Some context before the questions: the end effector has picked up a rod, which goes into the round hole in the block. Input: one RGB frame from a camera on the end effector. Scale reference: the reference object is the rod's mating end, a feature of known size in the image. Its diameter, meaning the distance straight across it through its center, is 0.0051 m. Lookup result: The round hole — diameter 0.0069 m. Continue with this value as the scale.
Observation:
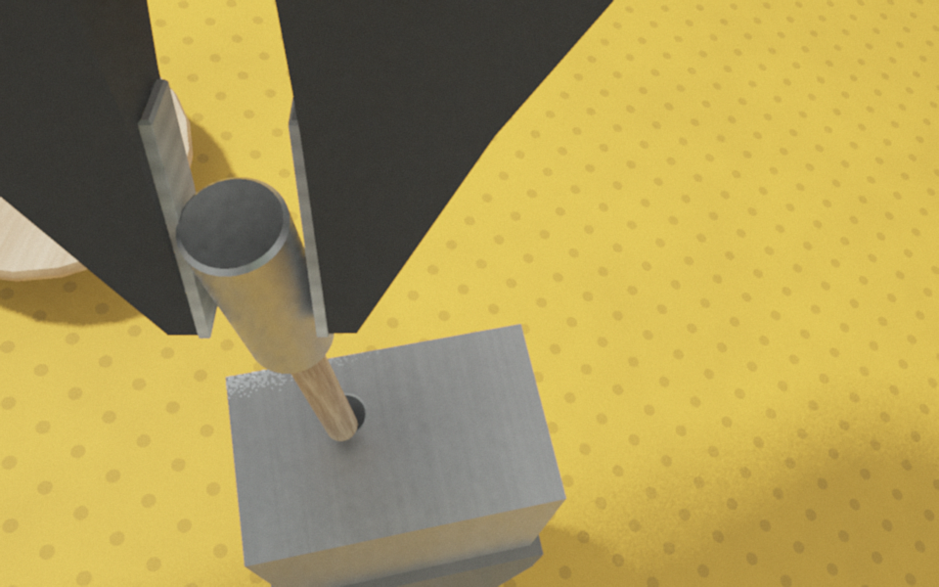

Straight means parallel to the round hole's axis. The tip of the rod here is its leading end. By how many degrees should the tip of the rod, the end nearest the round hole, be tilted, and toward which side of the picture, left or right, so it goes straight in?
4° to the left

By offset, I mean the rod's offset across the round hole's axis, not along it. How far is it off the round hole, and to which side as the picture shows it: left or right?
1.0 mm to the left

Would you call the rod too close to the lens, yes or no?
Yes

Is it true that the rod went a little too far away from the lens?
No
